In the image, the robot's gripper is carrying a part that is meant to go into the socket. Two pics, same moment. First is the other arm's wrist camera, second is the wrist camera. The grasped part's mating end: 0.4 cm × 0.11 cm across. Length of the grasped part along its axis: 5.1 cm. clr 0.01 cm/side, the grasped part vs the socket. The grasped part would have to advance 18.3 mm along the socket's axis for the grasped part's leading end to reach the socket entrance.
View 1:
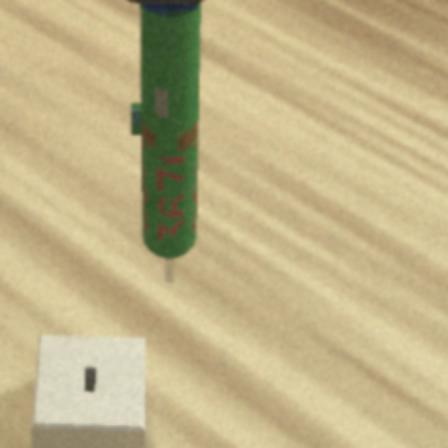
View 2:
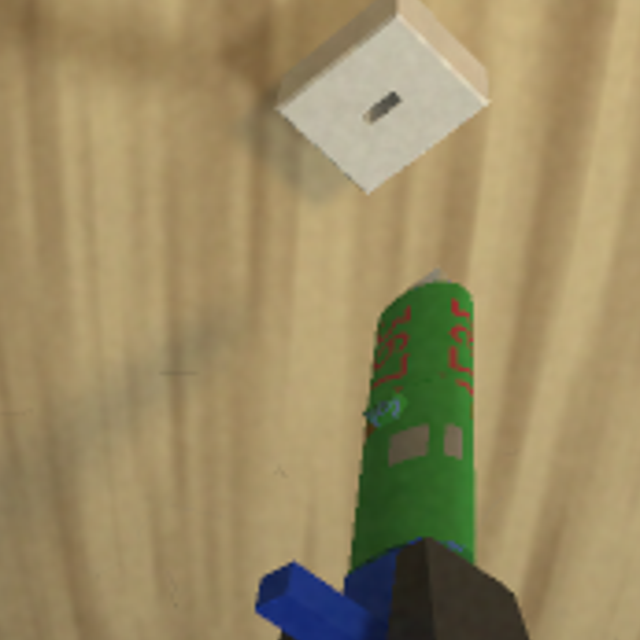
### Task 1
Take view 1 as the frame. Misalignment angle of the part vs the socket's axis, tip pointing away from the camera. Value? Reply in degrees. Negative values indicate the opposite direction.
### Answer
-0.8

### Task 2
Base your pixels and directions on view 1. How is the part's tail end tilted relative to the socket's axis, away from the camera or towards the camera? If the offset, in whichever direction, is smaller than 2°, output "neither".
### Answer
neither

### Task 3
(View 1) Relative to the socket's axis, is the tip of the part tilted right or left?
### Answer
right

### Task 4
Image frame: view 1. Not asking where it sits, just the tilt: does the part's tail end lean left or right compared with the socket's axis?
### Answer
left

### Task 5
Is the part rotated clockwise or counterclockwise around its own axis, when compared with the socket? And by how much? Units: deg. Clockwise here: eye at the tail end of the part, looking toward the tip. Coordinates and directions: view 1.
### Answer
0.0°

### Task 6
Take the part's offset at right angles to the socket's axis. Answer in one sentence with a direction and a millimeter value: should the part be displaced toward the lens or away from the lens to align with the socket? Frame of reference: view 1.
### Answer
It should be displaced 1 mm away from the lens.

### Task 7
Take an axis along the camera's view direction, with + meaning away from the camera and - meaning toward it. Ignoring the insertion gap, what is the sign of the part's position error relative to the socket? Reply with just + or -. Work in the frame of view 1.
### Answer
-
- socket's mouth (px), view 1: (90, 379)
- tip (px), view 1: (169, 271)
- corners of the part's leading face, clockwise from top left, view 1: (164, 260), (173, 260), (174, 282), (164, 283)
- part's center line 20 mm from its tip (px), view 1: (169, 118)
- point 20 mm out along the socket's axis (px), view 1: (93, 248)
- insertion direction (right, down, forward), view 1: [0.00, 0.74, 0.67]
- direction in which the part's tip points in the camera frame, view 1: [0.05, 0.75, 0.66]
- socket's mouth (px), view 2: (381, 108)
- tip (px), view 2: (426, 281)
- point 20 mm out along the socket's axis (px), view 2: (370, 223)
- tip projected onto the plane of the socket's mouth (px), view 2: (427, 172)
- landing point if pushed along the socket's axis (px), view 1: (161, 390)

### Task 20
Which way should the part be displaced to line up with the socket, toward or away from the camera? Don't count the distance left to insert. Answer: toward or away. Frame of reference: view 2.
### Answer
toward

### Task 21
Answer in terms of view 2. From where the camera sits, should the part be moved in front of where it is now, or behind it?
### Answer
in front
